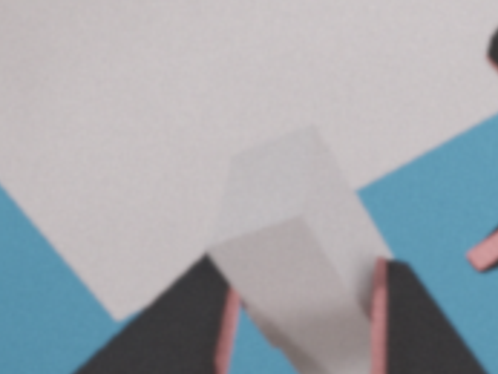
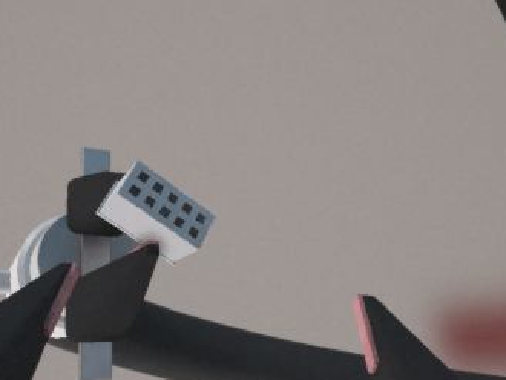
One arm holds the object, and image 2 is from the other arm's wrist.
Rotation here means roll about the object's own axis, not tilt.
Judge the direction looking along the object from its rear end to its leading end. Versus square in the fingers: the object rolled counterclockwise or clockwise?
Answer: Counterclockwise
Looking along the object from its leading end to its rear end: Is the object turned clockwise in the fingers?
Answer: Yes
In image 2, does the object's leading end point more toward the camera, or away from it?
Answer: Toward
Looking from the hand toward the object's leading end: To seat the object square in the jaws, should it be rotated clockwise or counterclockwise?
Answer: Clockwise
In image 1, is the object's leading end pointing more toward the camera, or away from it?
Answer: Away
